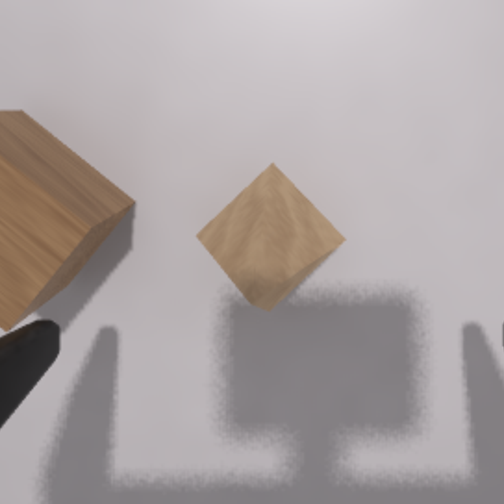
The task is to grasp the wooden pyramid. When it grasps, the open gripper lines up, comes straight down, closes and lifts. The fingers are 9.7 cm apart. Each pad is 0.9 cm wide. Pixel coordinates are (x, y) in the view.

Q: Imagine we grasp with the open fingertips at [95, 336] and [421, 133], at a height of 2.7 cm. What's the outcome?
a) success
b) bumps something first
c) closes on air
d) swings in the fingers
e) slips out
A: a
